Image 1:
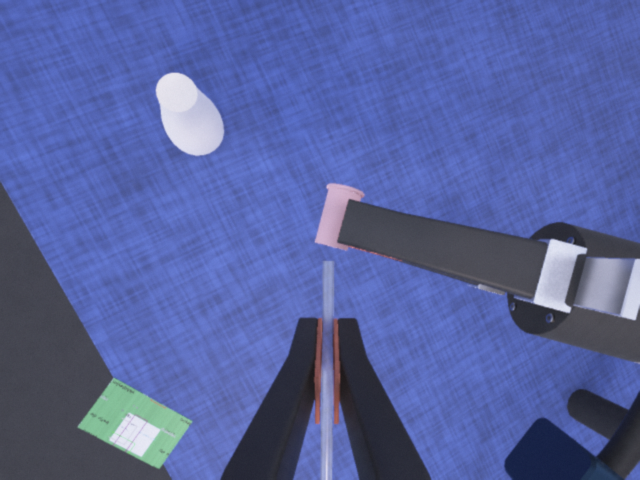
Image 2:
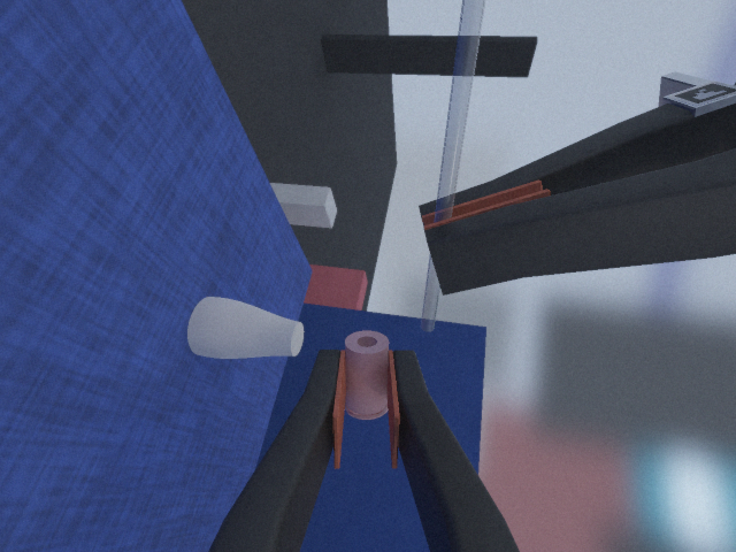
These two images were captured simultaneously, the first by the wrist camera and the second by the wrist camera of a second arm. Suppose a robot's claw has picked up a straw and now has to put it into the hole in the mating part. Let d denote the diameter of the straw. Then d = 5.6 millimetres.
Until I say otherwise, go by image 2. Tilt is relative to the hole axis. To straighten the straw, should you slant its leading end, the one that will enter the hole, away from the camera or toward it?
toward
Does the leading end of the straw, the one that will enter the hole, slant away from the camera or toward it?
away
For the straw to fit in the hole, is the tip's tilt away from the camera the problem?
Yes
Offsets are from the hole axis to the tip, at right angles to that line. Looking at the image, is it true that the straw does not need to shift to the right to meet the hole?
Yes
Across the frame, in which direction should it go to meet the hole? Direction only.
left
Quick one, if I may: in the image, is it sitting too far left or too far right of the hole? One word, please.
right
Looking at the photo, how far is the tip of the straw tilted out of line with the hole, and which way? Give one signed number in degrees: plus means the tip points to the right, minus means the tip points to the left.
-2°
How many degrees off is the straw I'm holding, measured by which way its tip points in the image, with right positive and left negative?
-2°
